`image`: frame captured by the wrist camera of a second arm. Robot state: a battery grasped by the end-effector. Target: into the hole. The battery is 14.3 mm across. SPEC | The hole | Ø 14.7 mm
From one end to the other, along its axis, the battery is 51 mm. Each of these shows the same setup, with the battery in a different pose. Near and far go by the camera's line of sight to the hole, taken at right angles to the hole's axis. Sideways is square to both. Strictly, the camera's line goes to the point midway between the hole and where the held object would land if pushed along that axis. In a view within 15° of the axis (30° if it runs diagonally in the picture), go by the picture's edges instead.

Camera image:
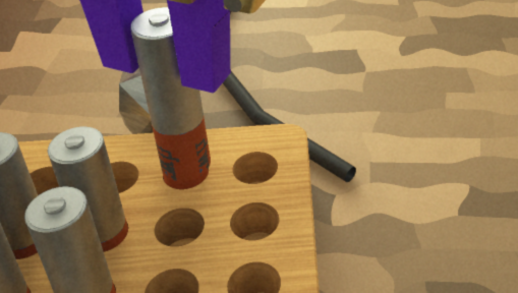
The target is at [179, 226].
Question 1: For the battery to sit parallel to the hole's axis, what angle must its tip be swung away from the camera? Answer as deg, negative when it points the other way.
0
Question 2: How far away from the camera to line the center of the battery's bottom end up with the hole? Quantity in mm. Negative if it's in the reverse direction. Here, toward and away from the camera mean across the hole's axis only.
-7
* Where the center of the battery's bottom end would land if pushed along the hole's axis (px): [194, 205]
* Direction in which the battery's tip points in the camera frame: [0.01, 0.81, 0.58]

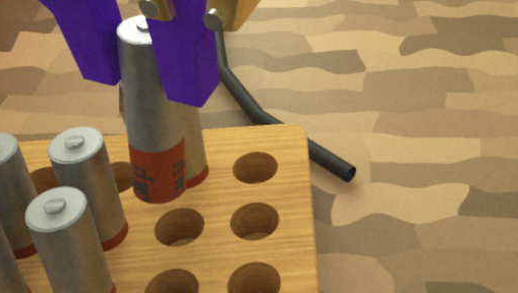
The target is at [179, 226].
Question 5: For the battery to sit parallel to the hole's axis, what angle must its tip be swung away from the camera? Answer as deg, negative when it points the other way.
3
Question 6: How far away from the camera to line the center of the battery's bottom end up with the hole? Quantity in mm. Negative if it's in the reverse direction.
4
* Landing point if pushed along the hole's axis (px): [172, 240]
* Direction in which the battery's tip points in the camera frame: [-0.07, 0.86, 0.51]

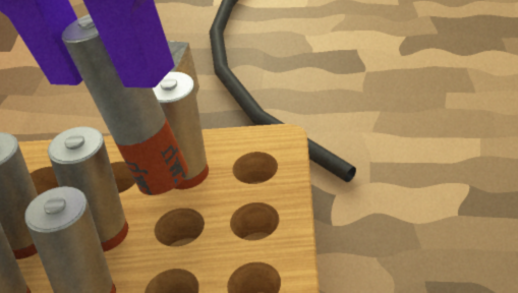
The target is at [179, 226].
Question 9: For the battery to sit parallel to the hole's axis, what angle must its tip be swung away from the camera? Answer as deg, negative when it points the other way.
8
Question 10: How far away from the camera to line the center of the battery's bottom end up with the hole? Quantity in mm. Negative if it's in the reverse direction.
2
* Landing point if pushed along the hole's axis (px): [175, 232]
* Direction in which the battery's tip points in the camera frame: [0.22, 0.83, 0.51]
